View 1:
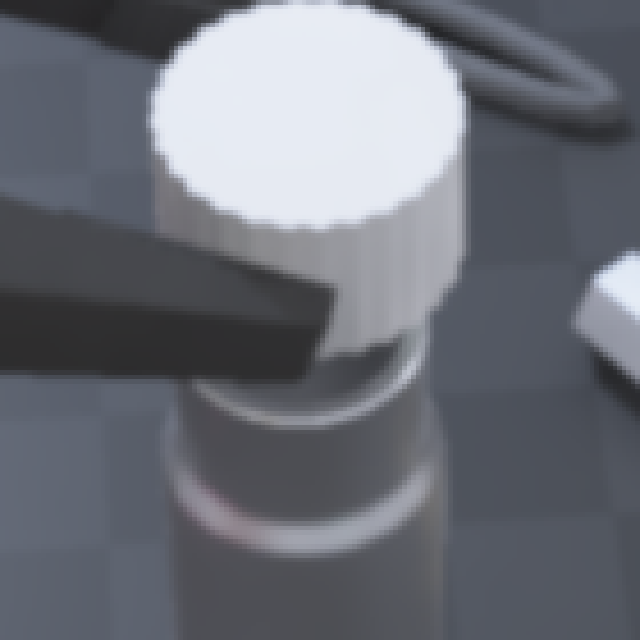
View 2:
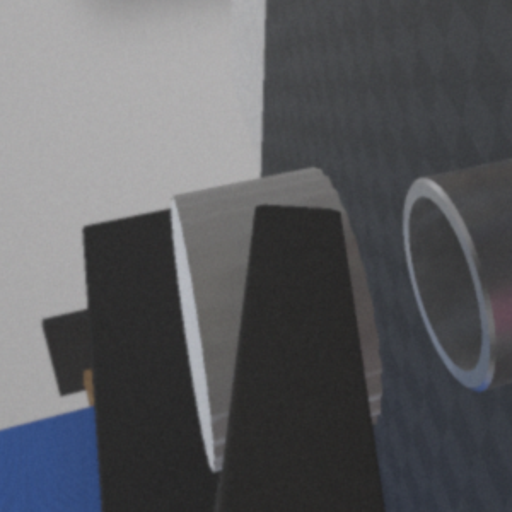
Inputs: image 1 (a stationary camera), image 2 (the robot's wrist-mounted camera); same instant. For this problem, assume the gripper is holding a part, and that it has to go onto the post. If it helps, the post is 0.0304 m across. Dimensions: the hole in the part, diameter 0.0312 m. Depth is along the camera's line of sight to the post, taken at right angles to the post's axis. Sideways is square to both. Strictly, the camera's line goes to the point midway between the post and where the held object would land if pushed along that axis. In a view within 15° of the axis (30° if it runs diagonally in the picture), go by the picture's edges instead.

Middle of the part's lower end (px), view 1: (311, 241)
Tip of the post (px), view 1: (299, 323)
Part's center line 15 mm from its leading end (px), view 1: (309, 153)
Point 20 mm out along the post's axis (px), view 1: (296, 209)
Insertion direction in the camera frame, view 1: [0.02, 0.71, 0.70]
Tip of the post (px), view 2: (441, 280)
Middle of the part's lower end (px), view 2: (337, 289)
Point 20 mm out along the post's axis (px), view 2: (317, 311)
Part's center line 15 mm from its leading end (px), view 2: (238, 313)
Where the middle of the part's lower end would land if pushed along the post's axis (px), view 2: (439, 264)
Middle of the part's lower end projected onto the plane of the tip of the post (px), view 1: (313, 334)

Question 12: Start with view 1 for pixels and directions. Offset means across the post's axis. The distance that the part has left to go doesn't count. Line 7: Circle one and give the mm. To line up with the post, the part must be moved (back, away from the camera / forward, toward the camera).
Back, away from the camera, 2 mm

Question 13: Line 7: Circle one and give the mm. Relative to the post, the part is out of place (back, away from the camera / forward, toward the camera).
Forward, toward the camera, 2 mm
